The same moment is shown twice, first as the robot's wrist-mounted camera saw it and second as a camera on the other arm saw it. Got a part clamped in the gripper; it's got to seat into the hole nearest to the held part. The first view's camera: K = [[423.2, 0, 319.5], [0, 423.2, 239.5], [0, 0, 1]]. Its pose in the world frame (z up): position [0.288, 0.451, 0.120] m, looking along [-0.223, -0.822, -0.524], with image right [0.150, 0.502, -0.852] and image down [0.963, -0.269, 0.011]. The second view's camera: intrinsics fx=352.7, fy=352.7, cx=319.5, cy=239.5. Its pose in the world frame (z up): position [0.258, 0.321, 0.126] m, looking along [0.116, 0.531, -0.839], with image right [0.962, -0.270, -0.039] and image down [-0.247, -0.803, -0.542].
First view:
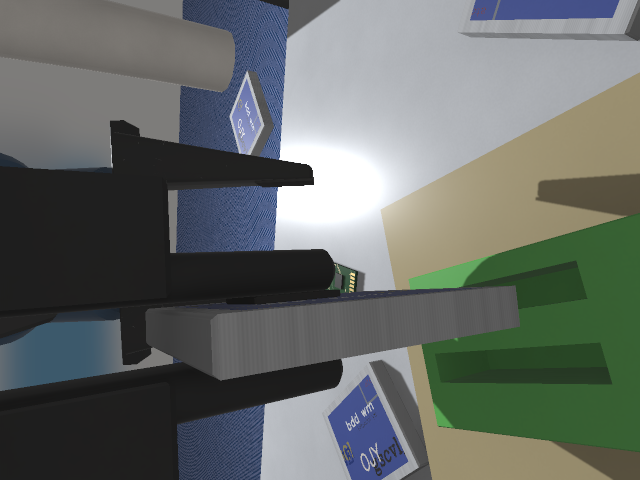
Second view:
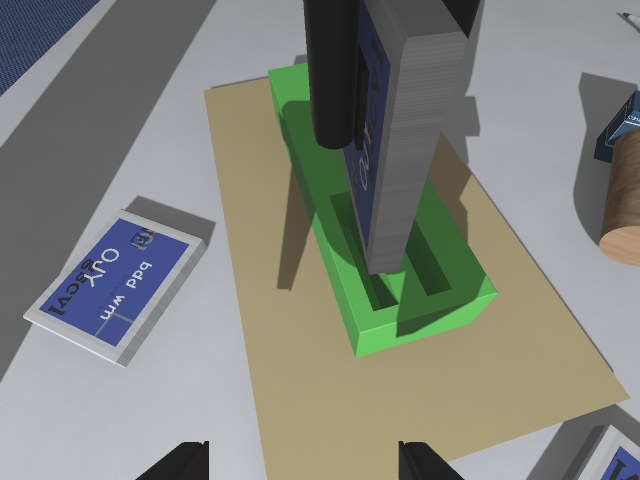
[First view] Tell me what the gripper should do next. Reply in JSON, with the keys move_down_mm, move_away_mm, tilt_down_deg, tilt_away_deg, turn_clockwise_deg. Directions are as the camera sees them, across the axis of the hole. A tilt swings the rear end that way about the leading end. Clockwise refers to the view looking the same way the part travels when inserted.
{"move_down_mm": -0.1, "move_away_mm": 0.1, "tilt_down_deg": 1, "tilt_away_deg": 0, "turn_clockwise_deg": -8}
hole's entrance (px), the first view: (489, 296)
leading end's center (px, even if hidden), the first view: (428, 304)
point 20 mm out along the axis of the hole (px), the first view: (435, 303)
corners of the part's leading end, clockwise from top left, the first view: (367, 293), (514, 289), (518, 322), (369, 315)
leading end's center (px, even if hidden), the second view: (365, 202)
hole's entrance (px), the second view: (360, 244)
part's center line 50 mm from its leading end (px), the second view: (383, 11)
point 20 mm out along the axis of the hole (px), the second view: (364, 207)
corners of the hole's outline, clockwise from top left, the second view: (328, 196), (350, 190), (399, 304), (373, 311)
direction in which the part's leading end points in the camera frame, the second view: [0.05, 0.54, 0.84]
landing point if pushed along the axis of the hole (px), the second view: (360, 244)
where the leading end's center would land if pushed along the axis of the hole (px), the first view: (490, 297)
